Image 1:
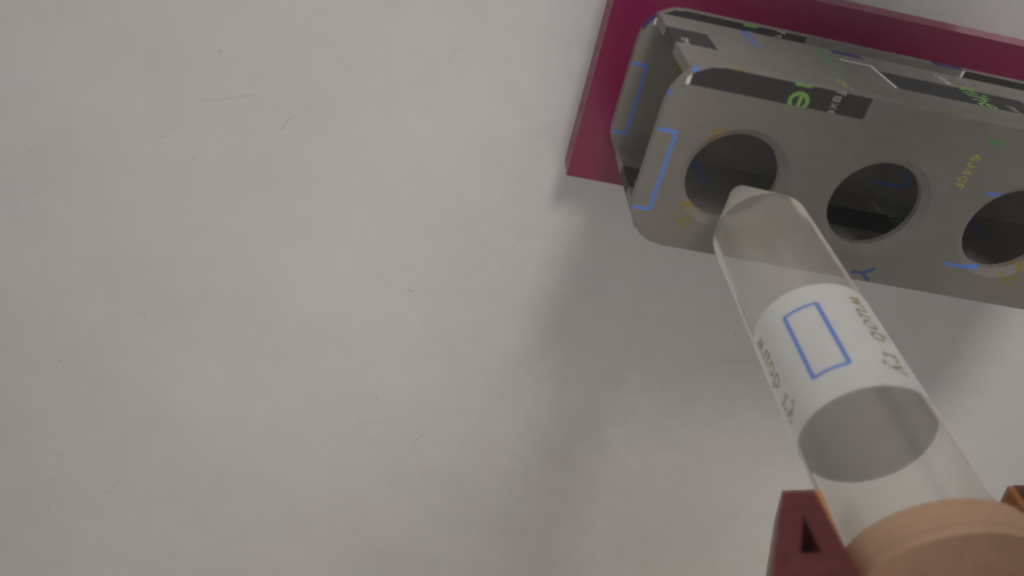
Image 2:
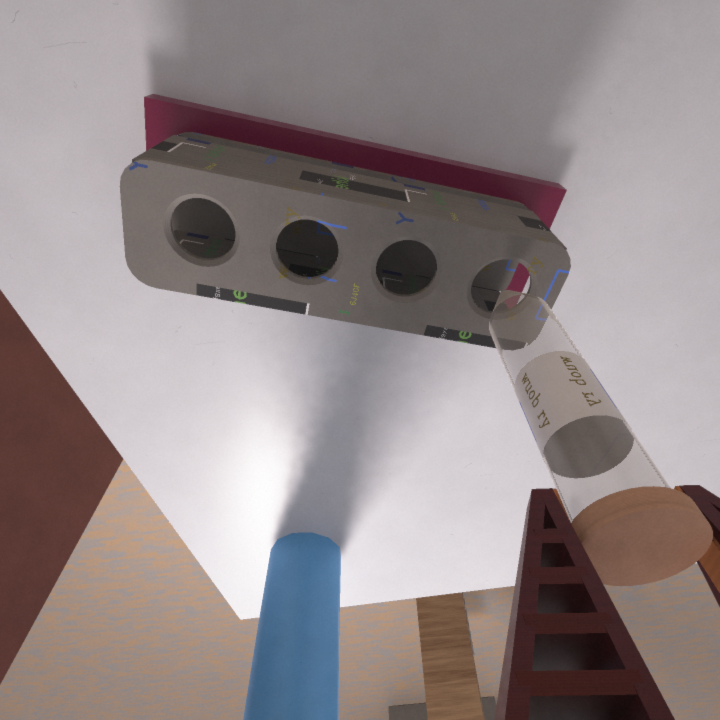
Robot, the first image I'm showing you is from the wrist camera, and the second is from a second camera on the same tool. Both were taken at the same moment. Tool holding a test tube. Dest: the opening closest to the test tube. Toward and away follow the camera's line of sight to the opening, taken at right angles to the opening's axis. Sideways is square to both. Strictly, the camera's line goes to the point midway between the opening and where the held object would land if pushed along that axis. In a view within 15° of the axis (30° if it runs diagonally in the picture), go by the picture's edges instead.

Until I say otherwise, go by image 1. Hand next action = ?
It's lined up and straight, so slide it straight in.
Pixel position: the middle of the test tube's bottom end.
(740, 195)
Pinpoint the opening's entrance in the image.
(733, 180)
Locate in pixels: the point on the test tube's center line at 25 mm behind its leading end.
(768, 247)
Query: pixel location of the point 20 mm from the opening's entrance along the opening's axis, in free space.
(753, 219)
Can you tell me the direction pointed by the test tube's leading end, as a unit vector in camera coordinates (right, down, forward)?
[0.00, -0.57, 0.82]
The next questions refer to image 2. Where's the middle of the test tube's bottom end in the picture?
(506, 296)
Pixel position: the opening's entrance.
(502, 289)
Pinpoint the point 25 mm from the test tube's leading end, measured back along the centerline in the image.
(523, 329)
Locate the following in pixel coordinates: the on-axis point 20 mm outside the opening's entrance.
(515, 313)
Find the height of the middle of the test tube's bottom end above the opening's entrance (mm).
7 mm
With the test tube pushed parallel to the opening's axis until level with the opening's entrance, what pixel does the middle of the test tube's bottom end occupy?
(501, 288)
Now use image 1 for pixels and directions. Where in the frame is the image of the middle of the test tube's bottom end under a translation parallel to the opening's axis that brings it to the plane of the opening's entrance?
(733, 182)
